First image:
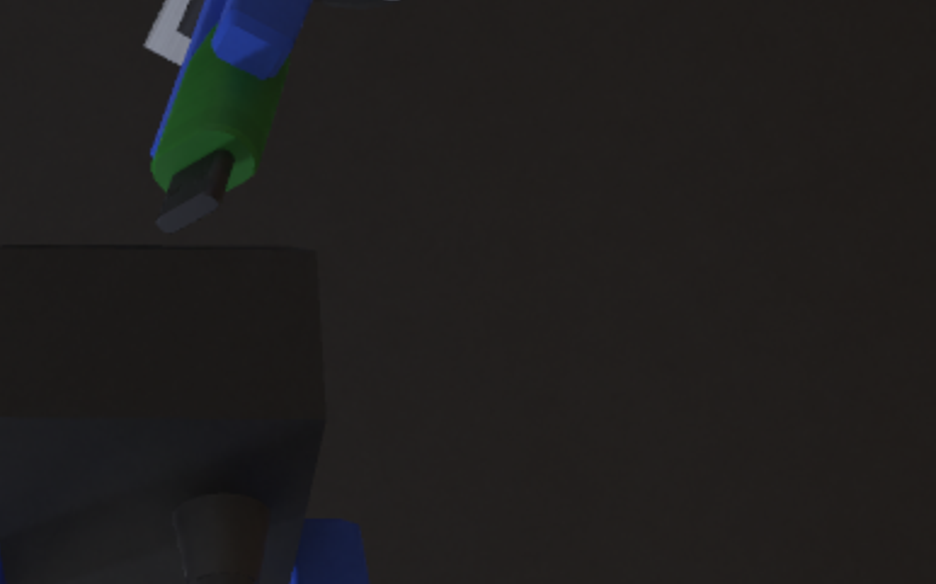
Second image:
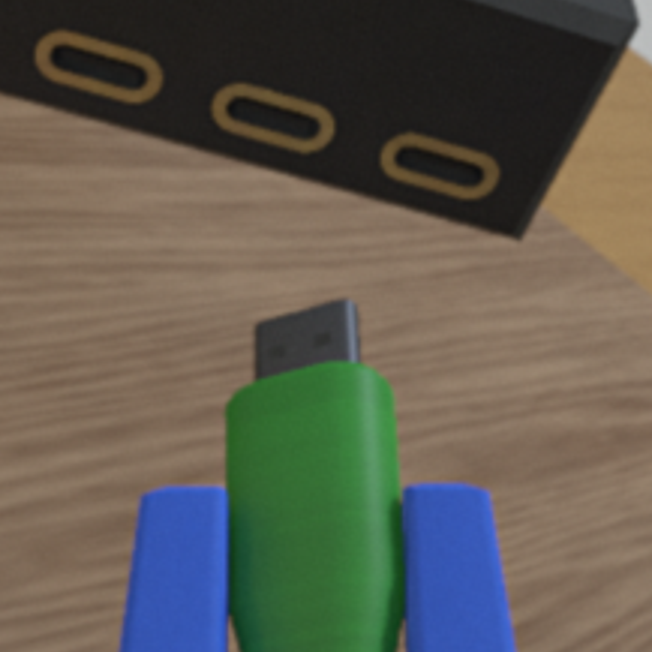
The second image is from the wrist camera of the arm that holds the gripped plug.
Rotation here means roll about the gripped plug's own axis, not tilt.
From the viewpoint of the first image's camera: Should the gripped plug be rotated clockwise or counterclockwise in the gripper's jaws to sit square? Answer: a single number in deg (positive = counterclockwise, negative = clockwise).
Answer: 23
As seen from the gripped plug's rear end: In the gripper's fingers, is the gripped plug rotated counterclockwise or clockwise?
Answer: counterclockwise
